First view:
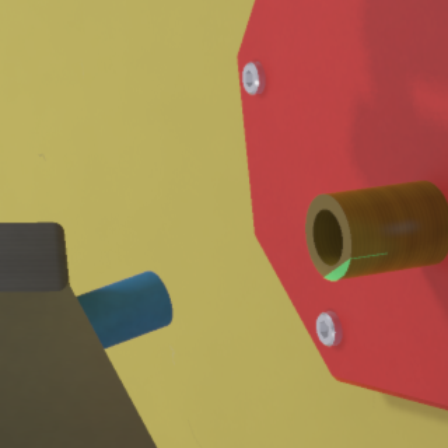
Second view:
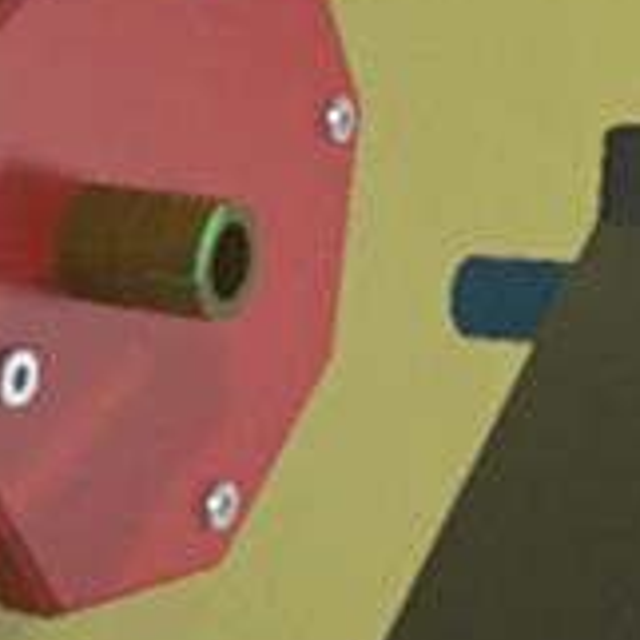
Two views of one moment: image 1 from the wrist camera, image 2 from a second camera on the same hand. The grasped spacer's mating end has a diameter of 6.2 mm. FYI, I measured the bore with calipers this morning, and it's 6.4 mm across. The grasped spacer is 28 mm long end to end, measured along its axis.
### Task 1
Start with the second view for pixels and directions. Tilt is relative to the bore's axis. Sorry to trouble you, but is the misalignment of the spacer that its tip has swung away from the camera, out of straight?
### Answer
Yes

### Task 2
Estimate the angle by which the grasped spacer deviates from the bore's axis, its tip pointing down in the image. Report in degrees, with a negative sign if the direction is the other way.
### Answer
3

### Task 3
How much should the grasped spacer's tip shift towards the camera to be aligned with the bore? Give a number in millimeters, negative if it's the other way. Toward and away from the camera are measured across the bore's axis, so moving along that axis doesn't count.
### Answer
-4.6

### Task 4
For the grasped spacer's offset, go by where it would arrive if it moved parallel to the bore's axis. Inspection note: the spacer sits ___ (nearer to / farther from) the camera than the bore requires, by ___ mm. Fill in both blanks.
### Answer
Nearer to, 4.6 mm

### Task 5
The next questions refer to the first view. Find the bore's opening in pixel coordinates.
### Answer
(327, 237)

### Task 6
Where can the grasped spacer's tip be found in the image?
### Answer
(157, 298)

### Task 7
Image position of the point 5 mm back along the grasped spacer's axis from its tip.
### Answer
(116, 313)

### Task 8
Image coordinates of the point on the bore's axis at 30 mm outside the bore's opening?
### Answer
(76, 274)

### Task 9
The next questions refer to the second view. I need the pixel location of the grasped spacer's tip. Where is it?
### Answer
(471, 296)

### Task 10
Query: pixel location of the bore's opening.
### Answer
(230, 262)

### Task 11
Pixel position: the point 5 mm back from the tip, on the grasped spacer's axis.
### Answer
(531, 301)

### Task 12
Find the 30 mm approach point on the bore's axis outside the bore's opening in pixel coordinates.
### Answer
(590, 312)

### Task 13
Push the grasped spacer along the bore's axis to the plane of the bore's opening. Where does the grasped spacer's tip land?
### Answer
(201, 258)

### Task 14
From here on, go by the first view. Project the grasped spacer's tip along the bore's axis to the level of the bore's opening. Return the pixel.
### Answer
(344, 269)
